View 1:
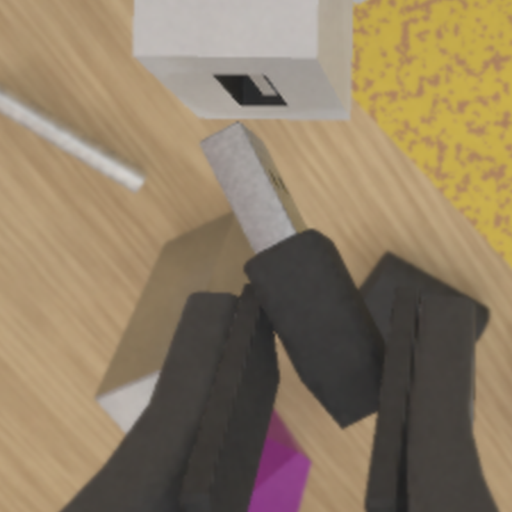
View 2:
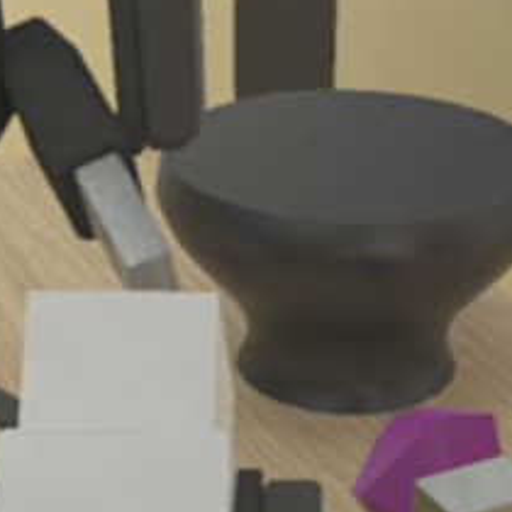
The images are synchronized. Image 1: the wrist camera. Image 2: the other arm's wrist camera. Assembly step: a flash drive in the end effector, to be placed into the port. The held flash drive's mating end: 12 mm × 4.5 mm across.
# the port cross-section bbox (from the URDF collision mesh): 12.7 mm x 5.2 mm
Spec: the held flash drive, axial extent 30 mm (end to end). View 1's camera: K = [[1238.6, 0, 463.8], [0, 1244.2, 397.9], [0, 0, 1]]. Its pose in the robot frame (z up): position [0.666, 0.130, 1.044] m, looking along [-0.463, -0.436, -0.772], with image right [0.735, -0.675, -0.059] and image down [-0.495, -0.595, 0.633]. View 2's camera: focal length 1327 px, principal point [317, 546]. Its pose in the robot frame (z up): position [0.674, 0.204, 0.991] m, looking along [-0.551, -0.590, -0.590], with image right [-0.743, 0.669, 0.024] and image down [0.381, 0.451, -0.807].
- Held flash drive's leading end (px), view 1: [231, 141]
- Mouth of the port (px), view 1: [252, 91]
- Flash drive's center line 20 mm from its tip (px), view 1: [325, 323]
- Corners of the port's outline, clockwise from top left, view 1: [211, 73], [265, 74], [289, 106], [240, 106]
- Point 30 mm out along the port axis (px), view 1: [245, 394]
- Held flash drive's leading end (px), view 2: [157, 290]
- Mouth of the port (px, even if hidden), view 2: [140, 345]
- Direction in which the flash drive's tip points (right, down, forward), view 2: [0.47, 0.84, -0.26]
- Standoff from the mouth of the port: 5 mm
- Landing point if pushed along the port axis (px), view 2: [155, 340]
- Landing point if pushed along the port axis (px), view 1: [232, 87]

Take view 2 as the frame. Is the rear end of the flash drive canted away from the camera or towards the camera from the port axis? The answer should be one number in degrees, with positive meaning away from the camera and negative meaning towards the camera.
7

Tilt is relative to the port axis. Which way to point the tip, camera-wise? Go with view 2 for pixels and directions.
Away from the camera.

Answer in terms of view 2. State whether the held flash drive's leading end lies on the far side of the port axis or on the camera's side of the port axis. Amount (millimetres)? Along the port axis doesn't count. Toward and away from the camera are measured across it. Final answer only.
1 mm to the camera's side

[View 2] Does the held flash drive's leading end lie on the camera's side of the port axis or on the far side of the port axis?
Camera's side

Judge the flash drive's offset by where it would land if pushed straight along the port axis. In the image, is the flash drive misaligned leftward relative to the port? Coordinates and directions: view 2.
No

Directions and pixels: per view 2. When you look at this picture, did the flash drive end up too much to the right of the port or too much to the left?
right

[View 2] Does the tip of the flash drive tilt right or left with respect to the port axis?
Right

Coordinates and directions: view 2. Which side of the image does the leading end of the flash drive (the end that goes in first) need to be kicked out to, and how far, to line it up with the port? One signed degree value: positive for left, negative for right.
28°
